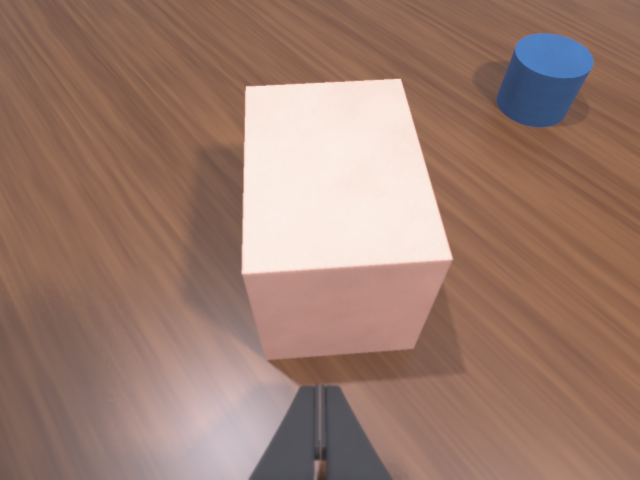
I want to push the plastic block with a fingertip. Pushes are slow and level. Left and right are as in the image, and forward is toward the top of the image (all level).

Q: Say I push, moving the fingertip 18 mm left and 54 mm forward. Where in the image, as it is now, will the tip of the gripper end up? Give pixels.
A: (268, 236)

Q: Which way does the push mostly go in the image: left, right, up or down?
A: up

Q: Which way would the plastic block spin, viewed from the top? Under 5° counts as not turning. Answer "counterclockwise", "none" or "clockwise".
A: clockwise
